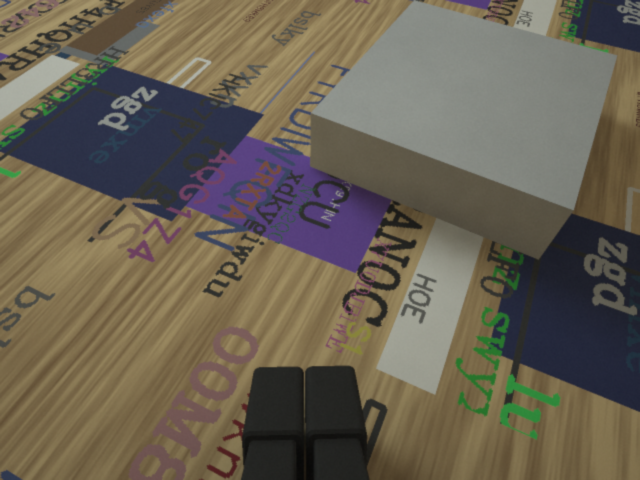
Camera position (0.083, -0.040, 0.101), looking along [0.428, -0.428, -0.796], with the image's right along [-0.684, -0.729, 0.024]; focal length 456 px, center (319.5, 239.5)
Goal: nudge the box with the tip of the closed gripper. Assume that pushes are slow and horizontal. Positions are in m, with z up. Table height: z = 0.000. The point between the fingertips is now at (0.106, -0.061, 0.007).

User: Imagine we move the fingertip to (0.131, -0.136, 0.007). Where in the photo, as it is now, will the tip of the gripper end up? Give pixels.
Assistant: (435, 166)

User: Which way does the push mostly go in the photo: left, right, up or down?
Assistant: up

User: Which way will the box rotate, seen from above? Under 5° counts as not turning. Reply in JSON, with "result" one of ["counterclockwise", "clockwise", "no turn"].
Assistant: {"result": "no turn"}

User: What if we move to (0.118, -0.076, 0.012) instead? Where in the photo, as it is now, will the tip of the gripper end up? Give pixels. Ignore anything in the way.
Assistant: (321, 303)

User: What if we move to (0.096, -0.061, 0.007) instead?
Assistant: (339, 434)

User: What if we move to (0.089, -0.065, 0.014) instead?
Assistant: (385, 440)

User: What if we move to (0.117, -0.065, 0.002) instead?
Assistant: (287, 355)

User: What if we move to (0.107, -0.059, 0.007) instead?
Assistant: (294, 400)
